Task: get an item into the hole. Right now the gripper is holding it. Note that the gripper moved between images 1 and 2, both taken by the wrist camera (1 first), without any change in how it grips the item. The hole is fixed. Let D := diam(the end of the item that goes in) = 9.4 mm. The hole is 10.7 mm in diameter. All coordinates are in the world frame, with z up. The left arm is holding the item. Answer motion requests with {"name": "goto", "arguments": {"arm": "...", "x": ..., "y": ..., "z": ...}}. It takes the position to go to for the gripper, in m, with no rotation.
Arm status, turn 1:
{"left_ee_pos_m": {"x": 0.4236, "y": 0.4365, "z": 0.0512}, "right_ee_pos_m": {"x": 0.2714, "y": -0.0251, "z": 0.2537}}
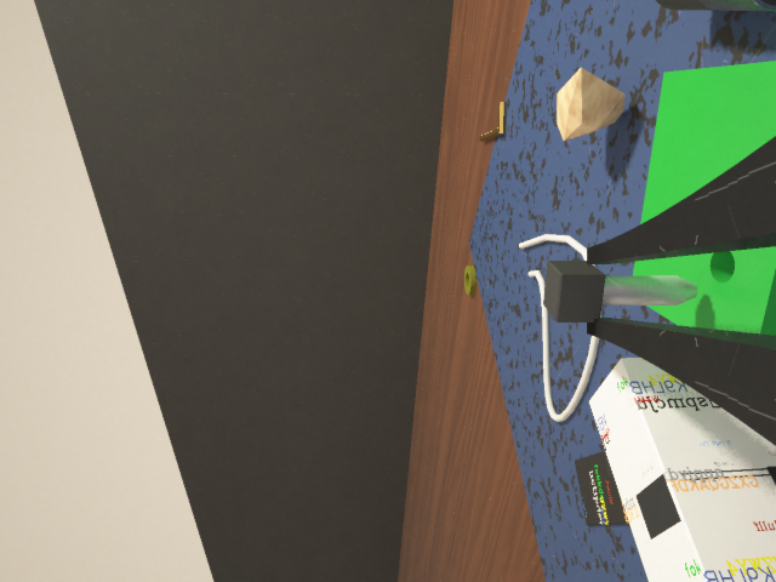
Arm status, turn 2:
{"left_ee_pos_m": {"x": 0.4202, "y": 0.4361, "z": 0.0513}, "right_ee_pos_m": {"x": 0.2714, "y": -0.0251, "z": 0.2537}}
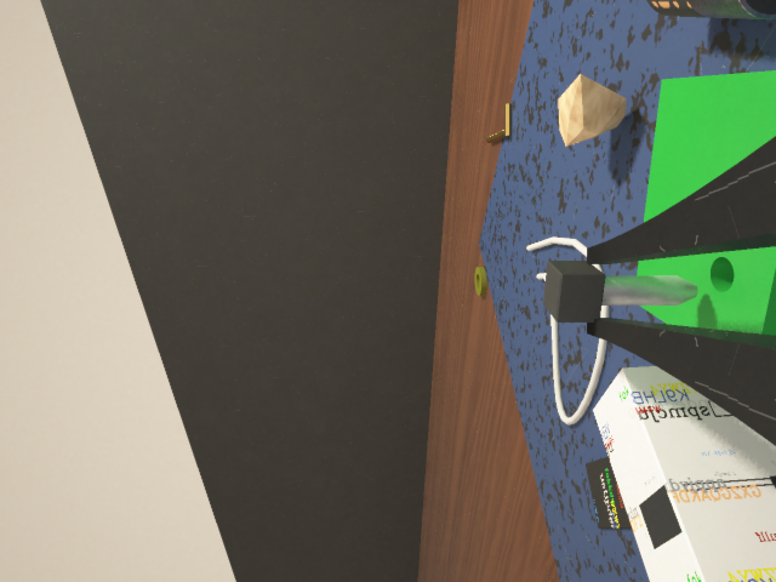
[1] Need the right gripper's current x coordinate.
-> 0.2714 m
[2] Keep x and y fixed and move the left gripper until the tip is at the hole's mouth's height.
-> {"name": "goto", "arguments": {"arm": "left", "x": 0.4202, "y": 0.4361, "z": 0.0474}}
